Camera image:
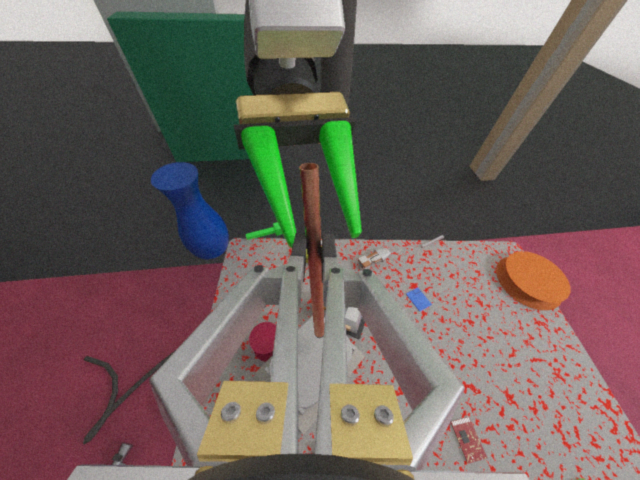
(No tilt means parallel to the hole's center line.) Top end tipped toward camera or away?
away
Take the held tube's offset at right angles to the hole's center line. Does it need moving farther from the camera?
Yes.
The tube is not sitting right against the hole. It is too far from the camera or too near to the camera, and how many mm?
Too near to the camera, by 8 mm.
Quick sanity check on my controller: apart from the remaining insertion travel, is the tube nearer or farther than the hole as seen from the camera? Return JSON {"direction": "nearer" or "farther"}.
{"direction": "nearer"}
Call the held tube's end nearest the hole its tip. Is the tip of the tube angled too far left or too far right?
Too far right
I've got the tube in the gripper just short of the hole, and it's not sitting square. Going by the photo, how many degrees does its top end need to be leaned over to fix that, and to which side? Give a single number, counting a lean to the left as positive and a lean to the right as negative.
-6°
